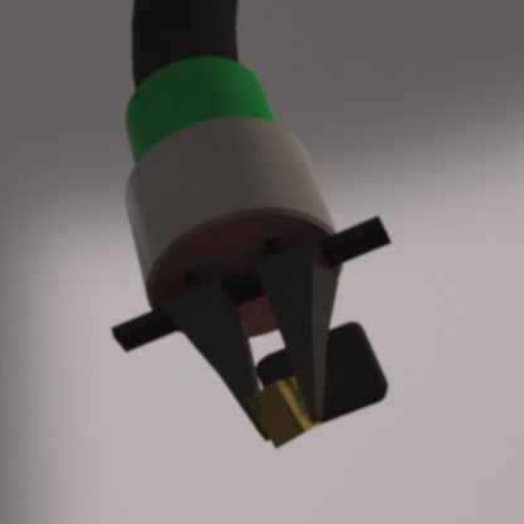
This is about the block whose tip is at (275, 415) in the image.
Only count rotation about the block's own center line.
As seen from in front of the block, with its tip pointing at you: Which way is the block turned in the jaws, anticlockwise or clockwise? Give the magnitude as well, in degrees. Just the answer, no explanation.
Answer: 8 deg anticlockwise
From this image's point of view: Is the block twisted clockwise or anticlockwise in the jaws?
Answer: anticlockwise
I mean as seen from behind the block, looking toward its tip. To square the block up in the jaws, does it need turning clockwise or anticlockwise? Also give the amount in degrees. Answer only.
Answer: 8 deg anticlockwise
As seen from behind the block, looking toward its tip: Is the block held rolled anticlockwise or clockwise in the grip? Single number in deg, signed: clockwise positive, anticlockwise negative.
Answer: 8
